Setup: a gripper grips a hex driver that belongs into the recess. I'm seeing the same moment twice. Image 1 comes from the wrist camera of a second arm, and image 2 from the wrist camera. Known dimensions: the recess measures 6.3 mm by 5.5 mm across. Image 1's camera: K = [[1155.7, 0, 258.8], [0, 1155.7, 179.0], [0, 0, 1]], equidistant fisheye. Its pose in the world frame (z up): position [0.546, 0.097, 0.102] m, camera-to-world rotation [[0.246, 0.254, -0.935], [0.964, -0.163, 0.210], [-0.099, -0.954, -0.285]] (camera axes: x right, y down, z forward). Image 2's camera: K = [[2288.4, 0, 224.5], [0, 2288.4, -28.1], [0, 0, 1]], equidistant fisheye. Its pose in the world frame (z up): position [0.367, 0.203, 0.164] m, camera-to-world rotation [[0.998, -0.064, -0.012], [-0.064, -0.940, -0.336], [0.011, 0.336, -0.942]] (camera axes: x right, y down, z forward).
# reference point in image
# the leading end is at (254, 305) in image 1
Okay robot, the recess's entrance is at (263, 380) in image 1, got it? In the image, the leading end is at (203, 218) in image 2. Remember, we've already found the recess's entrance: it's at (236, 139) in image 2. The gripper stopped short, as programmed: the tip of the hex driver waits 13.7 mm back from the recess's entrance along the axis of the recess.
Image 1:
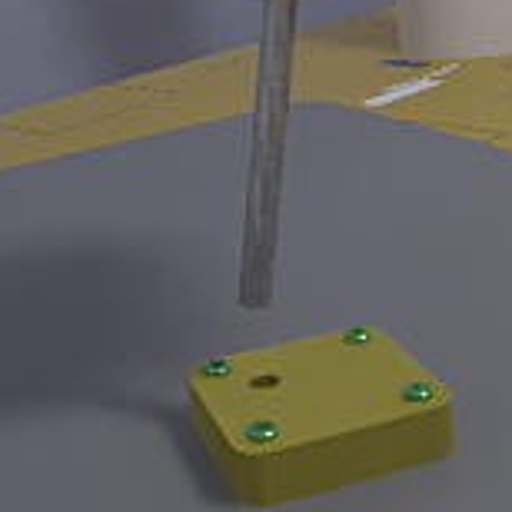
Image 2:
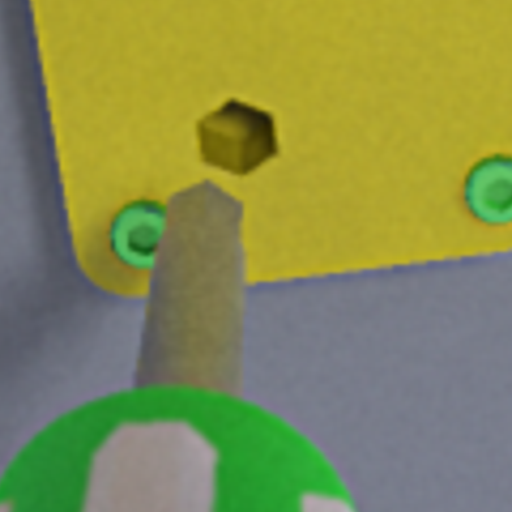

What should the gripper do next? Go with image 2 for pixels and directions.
Tilt the hex driver's back end 11 degrees away from the camera, pivoting on its leading end. Roll it 13 degrees counterclockwise, as seen from its back end. Shift the hex driver 2.5 mm right. Then push it straight in.
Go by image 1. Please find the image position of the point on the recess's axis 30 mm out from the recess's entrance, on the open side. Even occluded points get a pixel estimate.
(246, 221)
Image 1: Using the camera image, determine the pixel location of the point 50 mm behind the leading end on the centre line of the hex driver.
(279, 19)
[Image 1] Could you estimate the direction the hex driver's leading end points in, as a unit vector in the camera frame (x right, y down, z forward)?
[-0.08, 0.97, 0.23]
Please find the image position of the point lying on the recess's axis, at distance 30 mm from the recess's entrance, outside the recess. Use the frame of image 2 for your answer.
(244, 337)
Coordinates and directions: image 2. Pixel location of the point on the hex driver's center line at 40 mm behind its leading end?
(184, 420)
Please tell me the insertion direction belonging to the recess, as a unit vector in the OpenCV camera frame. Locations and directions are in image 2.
[-0.01, -0.34, 0.94]
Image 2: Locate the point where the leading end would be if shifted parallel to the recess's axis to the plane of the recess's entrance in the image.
(203, 137)
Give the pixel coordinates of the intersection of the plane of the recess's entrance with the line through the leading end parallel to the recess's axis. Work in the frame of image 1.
(262, 374)
